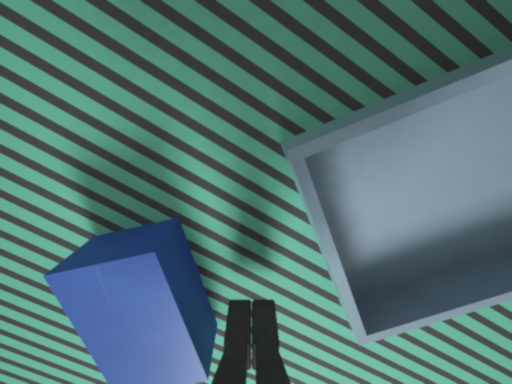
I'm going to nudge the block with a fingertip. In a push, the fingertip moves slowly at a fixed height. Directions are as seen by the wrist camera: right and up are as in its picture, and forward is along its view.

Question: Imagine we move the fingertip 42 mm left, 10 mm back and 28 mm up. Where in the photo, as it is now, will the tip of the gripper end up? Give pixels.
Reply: (139, 249)

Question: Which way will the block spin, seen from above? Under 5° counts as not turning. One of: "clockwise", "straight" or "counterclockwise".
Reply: counterclockwise
